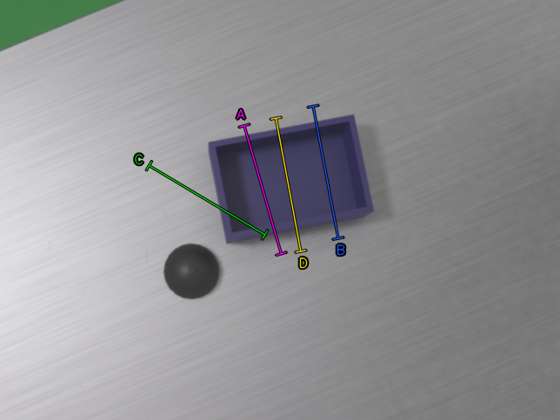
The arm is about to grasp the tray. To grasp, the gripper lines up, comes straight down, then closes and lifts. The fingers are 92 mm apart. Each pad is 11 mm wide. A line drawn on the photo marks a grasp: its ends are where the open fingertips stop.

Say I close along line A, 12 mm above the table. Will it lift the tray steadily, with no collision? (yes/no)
yes
